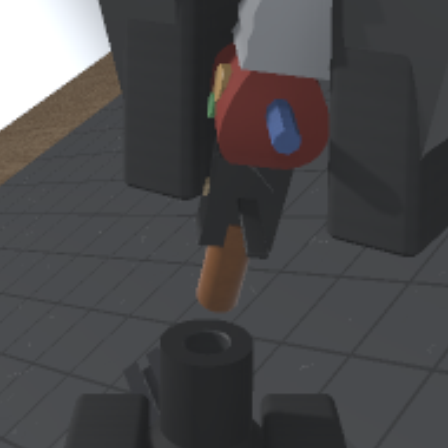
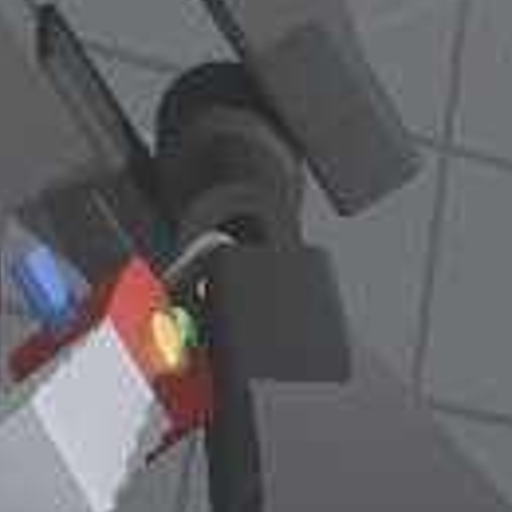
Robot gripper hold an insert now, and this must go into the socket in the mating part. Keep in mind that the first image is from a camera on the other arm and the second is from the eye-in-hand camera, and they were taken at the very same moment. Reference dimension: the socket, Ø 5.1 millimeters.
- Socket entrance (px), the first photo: (206, 341)
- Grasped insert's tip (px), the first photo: (216, 297)
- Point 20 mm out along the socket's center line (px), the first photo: (208, 170)
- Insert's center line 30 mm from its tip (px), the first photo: (276, 66)
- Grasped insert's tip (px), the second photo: (218, 262)
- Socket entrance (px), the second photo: (240, 245)
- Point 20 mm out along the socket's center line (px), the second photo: (259, 377)
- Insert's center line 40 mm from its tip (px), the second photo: (37, 467)
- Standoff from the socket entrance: 6.5 mm
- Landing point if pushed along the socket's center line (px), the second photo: (213, 225)
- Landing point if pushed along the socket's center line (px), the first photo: (216, 353)

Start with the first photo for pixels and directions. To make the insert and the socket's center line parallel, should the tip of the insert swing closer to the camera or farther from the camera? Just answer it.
Closer

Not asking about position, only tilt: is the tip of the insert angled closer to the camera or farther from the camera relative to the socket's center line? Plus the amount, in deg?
Farther, 18°

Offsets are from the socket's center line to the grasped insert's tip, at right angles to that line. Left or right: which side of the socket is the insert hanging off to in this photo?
right

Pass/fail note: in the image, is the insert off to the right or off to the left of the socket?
Off to the right

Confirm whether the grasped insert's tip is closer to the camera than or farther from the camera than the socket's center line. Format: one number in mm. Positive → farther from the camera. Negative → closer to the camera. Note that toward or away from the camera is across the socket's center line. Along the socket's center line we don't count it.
-2.6

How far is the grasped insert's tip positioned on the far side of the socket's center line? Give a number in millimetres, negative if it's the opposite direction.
-2.6

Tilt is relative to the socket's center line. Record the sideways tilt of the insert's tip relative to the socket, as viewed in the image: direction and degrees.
Left, 11°

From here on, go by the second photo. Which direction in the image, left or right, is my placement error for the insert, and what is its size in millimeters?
Left, 2.0 mm

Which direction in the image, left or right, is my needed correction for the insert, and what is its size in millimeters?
Right, 2.0 mm
